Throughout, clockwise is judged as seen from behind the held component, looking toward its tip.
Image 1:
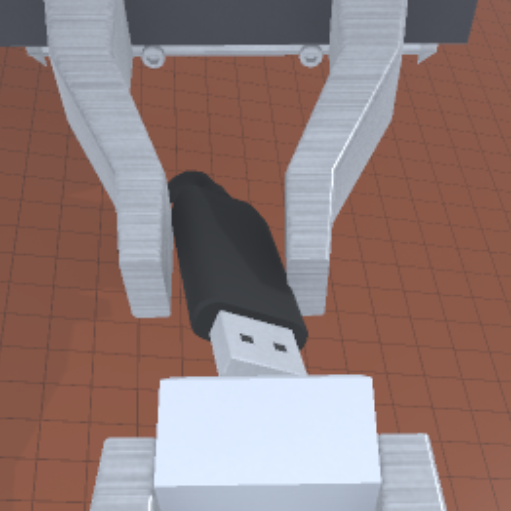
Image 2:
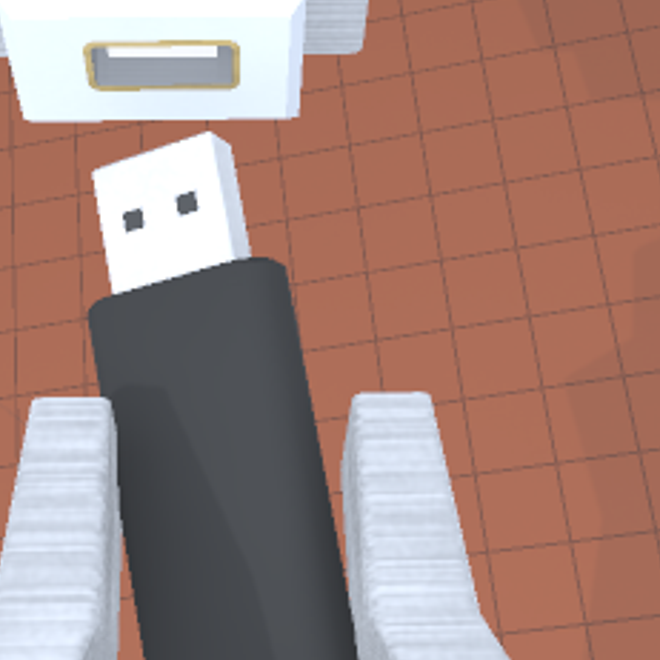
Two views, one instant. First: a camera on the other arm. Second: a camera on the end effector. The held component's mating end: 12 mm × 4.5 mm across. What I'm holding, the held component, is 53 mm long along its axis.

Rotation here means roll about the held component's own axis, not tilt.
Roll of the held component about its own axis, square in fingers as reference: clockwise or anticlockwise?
Anticlockwise
